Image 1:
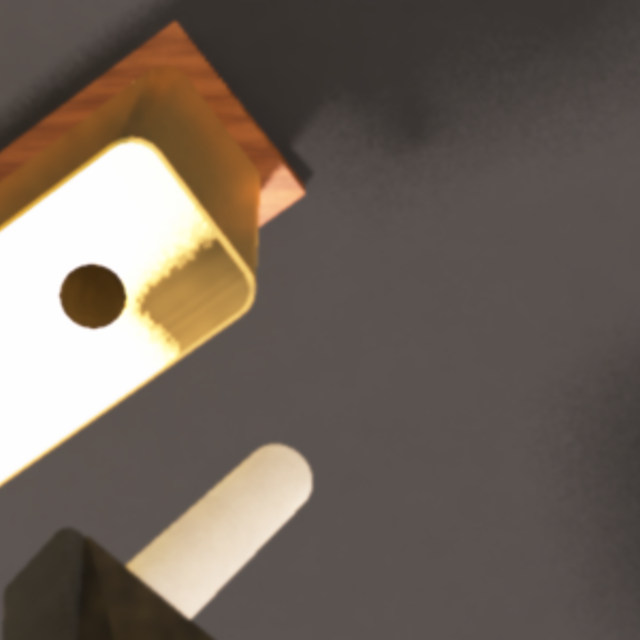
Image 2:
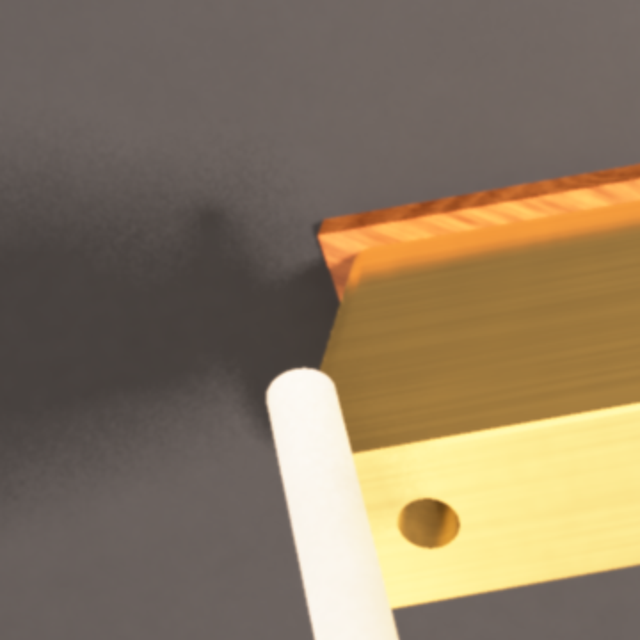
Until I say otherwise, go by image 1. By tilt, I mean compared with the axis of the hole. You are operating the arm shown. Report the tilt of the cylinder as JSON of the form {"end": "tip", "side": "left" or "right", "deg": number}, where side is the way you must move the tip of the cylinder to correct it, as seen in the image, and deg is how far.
{"end": "tip", "side": "left", "deg": 18}

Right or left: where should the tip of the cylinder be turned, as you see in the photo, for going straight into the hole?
left

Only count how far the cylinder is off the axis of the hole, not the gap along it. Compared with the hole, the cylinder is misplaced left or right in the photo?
Right

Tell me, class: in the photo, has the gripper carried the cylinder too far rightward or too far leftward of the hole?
It has carried it too far rightward.

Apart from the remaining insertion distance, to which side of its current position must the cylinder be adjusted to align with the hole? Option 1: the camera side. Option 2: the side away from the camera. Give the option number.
1

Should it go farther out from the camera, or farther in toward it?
Farther in toward the camera, 11.9 mm.

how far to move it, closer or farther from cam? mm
closer, 11.9 mm
